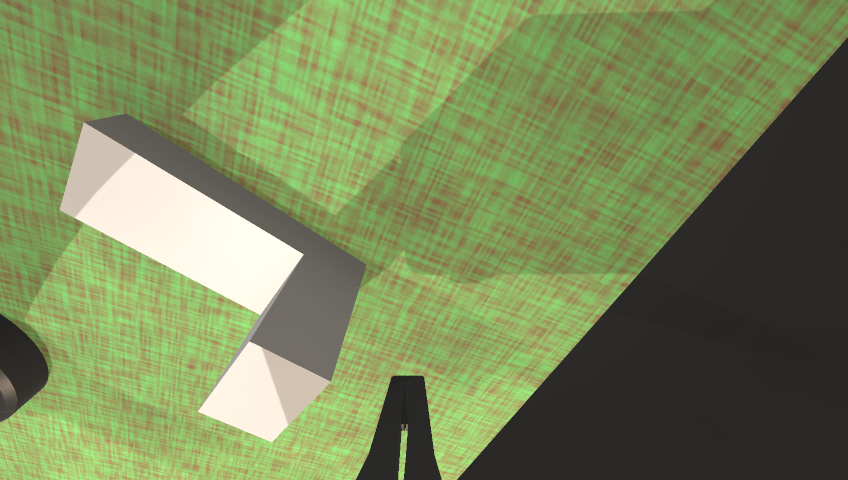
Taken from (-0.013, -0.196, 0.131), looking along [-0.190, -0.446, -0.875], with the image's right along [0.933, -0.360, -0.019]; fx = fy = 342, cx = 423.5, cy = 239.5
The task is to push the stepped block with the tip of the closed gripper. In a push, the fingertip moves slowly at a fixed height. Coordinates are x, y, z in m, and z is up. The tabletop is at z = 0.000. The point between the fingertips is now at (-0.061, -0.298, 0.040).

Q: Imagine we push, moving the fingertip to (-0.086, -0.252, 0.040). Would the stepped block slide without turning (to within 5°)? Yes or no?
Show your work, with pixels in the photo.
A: The push goes from (408, 378) to (289, 311).
In the photo, it goes mostly left.
The center of mass is at (250, 276). Projected to the push's height, it's at (224, 309).
The push's line passes above the center of mass.
Pushing left, above the center of mass, turns it counterclockwise.
Answer: No
